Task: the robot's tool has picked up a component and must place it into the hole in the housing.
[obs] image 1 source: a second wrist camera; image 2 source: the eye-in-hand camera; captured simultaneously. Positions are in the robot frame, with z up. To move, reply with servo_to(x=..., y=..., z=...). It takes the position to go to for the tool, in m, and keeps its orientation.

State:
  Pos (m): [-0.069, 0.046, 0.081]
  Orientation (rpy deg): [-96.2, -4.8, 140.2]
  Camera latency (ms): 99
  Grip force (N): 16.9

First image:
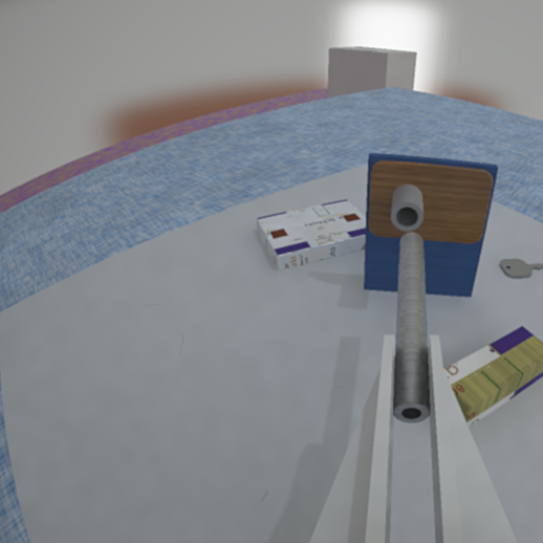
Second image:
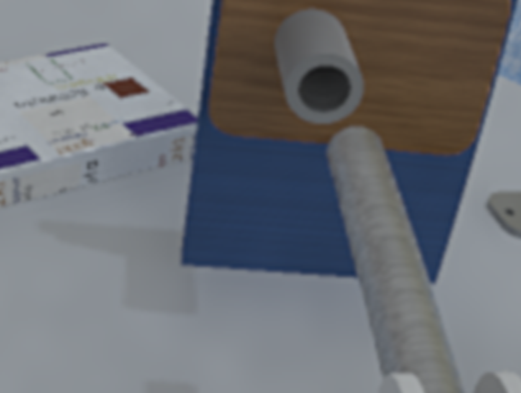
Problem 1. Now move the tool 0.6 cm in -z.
servo_to(x=-0.069, y=0.046, z=0.075)
